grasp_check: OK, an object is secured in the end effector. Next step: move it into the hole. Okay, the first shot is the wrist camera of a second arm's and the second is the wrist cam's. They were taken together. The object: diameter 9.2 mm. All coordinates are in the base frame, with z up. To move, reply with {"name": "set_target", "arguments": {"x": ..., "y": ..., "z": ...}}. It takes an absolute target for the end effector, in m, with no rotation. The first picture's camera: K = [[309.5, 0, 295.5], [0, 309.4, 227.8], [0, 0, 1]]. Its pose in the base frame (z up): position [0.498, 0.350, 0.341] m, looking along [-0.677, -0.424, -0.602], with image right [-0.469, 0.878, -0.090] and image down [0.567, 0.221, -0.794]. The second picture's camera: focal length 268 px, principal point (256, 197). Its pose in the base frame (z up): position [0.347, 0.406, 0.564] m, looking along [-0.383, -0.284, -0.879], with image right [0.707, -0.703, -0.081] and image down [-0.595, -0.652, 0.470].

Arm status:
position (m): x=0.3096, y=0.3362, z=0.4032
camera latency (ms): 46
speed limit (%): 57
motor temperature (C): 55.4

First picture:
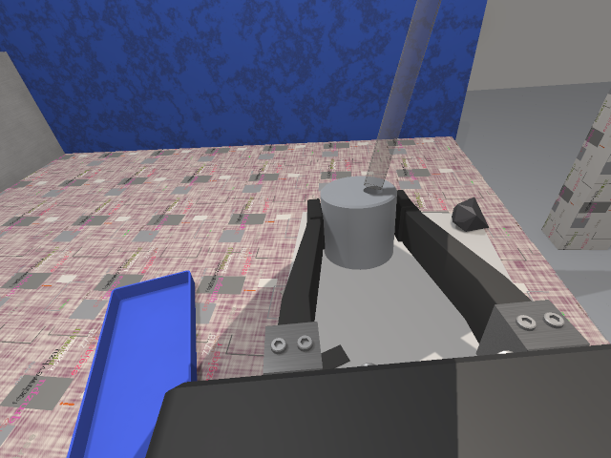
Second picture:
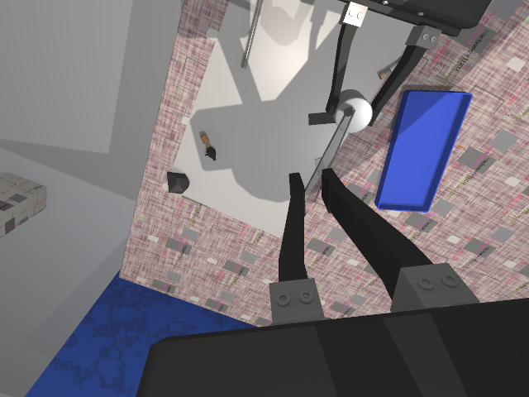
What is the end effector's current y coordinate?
0.3362 m
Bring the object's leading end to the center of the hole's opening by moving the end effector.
{"name": "set_target", "arguments": {"x": 0.3074, "y": 0.3360, "z": 0.4000}}
